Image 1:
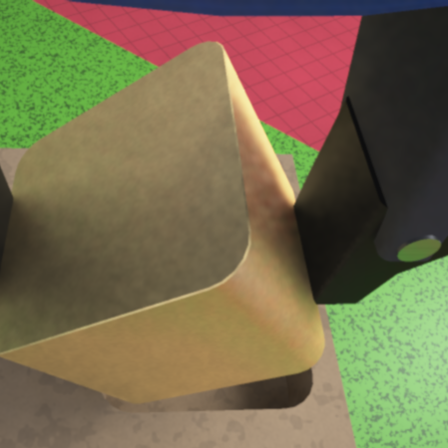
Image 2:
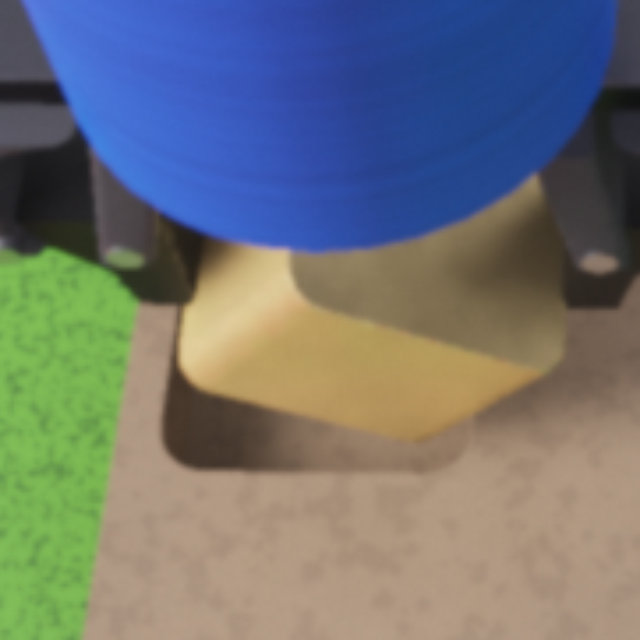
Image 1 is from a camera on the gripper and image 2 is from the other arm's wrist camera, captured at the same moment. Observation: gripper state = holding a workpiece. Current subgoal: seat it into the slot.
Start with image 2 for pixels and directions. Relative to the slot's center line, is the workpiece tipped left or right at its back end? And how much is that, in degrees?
Right, 32°

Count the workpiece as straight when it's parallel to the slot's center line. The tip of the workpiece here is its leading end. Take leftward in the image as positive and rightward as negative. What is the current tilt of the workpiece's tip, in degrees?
32°

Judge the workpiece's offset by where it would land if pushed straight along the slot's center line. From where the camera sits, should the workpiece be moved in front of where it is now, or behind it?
in front

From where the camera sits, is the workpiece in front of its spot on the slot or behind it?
behind

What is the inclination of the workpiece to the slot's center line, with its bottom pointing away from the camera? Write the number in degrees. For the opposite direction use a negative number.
13

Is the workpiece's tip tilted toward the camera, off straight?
No.

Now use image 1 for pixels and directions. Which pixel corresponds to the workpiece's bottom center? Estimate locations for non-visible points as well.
(204,289)

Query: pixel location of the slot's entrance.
(202,310)

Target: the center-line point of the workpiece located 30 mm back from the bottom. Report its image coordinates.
(109,201)

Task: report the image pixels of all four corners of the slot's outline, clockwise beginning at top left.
(105,227), (285,229), (319,407), (97,413)

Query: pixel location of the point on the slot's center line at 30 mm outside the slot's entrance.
(225,229)

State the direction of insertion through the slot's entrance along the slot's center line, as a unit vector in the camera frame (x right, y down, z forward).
[-0.07, 0.44, 0.90]

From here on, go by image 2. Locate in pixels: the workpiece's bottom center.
(325,284)

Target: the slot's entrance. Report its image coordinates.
(326,329)

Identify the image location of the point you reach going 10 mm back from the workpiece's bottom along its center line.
(359,259)

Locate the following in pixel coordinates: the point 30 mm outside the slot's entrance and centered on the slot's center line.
(301,230)

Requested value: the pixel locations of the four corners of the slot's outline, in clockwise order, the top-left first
(194,197), (483,200), (471,474), (153,471)

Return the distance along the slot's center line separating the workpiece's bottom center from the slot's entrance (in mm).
12.0 mm

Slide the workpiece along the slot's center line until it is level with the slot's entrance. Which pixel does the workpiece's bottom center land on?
(334,321)

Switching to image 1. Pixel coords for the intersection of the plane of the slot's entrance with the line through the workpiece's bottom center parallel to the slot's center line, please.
(198,315)
